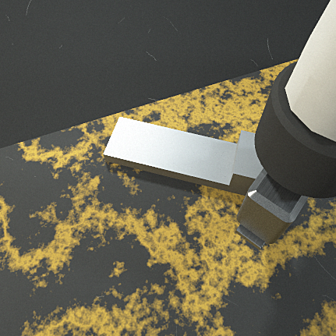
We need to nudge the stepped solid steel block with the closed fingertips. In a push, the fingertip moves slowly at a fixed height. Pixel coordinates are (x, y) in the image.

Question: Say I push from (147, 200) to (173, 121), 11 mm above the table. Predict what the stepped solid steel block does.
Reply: It slides, and turns clockwise by about 50° (seen from above).

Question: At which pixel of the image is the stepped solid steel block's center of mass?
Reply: (203, 157)
